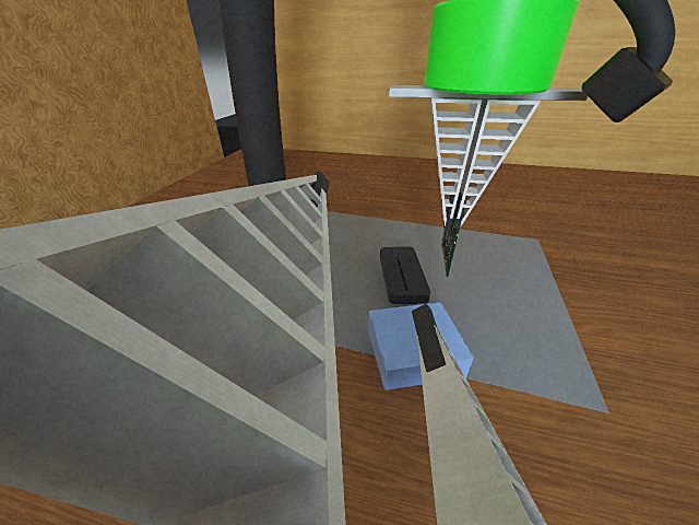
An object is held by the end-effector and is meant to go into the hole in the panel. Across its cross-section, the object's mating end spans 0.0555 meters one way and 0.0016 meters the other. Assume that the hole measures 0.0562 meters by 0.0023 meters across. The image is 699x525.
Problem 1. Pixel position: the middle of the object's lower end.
(444, 259)
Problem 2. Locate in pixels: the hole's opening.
(401, 272)
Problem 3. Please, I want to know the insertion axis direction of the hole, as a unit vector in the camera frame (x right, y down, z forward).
[0.00, 0.81, 0.58]
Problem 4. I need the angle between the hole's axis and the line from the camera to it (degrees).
53.2°
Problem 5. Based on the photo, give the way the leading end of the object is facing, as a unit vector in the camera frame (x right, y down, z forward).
[0.00, 0.81, 0.58]
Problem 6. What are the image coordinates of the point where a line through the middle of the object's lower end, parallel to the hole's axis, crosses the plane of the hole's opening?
(441, 270)
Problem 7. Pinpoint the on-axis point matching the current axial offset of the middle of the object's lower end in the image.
(403, 261)
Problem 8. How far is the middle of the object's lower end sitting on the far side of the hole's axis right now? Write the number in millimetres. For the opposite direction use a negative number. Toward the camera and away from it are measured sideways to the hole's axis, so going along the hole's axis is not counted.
14.8
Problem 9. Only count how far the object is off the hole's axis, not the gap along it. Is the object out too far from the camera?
Yes
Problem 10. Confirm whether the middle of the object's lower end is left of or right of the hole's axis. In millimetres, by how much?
right, 39.2 mm
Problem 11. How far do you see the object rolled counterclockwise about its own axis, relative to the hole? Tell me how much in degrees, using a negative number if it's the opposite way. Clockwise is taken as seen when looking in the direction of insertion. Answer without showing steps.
-11.2
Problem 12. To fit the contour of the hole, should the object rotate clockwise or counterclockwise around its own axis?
counterclockwise
